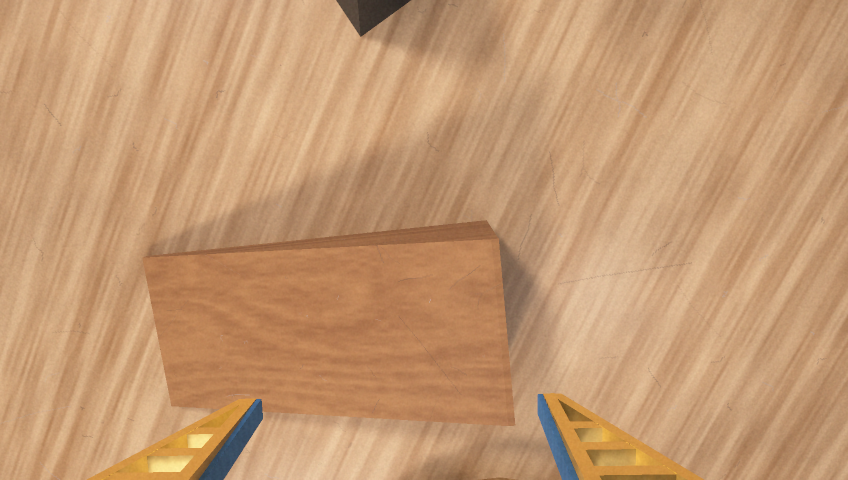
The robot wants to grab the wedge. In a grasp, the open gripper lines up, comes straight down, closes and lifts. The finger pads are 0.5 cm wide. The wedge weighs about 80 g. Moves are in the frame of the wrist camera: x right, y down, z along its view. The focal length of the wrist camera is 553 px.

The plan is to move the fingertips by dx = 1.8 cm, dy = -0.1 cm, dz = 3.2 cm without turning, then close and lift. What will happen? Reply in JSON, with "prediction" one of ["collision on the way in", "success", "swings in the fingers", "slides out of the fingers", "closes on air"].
{"prediction": "closes on air"}

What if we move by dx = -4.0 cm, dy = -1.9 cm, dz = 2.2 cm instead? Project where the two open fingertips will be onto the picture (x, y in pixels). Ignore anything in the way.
(133, 309) and (363, 303)

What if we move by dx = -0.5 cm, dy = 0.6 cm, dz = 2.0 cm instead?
(266, 410) and (502, 406)

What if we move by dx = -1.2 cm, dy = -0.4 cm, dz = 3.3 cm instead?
(255, 359) and (470, 355)

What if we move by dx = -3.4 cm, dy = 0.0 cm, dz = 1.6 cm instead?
(144, 388) and (384, 384)

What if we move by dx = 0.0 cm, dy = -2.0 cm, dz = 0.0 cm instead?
(262, 316) and (537, 310)
